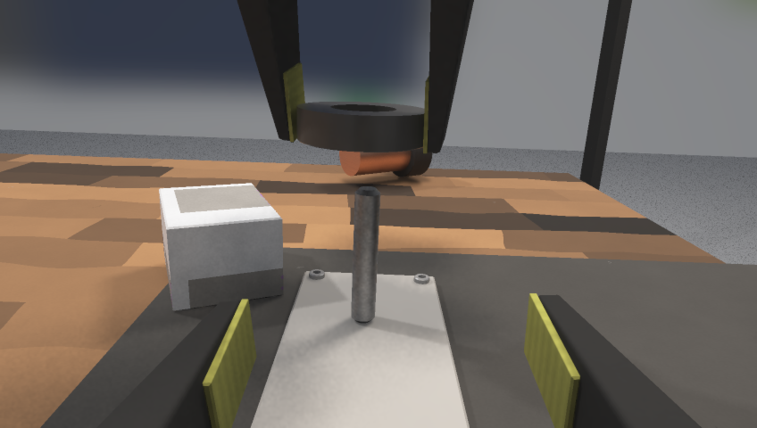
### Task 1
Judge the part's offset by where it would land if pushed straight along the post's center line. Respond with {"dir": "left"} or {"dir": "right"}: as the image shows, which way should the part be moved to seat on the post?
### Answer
{"dir": "right"}
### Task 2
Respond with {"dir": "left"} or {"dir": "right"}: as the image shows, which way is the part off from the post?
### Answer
{"dir": "left"}
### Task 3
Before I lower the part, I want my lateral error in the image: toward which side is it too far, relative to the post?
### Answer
The left.
